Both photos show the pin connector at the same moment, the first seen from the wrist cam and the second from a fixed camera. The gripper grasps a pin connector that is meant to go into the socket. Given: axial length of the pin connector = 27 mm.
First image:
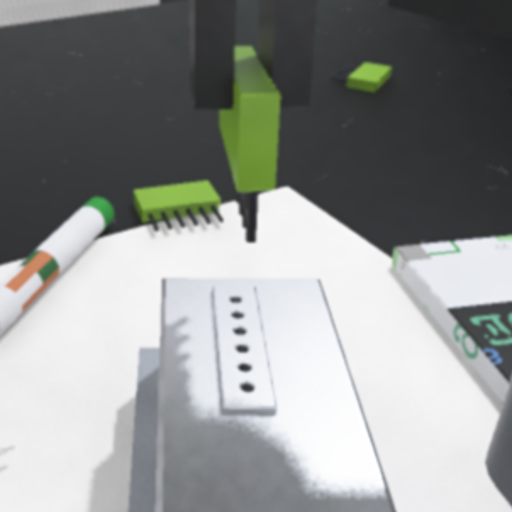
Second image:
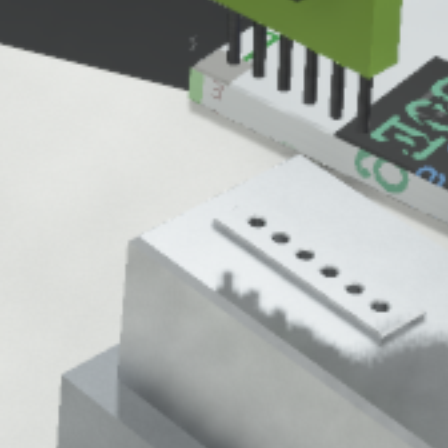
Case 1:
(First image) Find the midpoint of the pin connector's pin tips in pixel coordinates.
(241, 207)
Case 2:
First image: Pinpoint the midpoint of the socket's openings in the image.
(241, 339)
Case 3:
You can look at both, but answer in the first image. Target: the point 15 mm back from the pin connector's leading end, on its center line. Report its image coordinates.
(244, 133)
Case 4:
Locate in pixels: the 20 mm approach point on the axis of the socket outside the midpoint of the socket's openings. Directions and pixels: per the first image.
(246, 256)
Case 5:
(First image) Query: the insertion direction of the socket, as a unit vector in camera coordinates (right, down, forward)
[0.01, 0.88, 0.47]
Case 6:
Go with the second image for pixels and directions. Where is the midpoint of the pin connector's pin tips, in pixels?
(296, 95)
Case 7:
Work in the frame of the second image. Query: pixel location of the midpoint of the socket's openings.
(317, 262)
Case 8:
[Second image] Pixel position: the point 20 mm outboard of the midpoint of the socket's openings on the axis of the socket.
(331, 152)
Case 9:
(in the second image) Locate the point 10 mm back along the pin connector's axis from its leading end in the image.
(299, 35)
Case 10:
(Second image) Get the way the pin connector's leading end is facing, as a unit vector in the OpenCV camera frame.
[-0.03, 0.89, 0.46]
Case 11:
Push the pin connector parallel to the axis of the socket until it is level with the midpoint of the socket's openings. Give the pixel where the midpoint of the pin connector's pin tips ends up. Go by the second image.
(279, 239)
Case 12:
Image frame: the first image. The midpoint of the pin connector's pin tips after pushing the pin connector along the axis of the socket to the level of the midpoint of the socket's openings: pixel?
(235, 315)
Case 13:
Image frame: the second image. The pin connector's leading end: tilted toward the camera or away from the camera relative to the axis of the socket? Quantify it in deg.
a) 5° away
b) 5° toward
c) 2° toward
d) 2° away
c
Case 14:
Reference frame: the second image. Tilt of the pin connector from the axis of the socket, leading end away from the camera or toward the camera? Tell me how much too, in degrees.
2° toward
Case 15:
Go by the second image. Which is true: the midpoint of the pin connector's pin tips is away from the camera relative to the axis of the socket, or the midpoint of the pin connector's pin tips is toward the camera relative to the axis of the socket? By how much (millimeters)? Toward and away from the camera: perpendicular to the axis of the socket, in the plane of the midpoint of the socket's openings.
4 mm away
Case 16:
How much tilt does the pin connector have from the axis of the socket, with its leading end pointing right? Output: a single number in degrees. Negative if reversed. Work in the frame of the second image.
3
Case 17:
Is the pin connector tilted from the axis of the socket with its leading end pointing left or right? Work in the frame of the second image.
Right
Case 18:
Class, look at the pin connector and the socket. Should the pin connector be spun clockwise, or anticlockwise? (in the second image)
clockwise
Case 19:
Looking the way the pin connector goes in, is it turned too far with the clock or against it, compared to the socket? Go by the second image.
Against it
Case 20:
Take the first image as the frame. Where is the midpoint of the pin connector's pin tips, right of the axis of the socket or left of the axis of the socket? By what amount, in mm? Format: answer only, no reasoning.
1 mm left
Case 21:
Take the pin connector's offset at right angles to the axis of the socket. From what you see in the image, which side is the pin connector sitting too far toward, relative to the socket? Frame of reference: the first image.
The left
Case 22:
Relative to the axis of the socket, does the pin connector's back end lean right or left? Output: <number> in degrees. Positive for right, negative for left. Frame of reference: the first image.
-1
